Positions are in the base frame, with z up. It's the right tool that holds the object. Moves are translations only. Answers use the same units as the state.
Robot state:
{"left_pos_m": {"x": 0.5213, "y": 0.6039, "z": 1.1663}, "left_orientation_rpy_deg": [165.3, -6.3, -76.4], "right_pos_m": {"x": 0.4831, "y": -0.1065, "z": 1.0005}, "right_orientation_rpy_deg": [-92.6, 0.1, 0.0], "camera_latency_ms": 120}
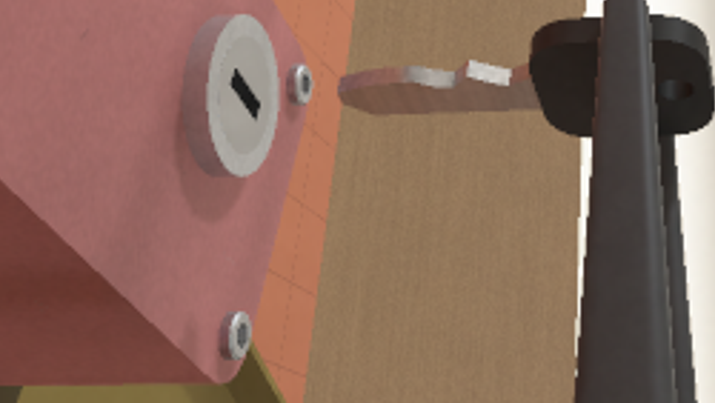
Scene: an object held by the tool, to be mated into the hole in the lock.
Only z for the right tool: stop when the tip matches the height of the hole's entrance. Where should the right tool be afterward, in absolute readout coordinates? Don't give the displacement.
{"x": 0.4831, "y": -0.1065, "z": 0.9889}
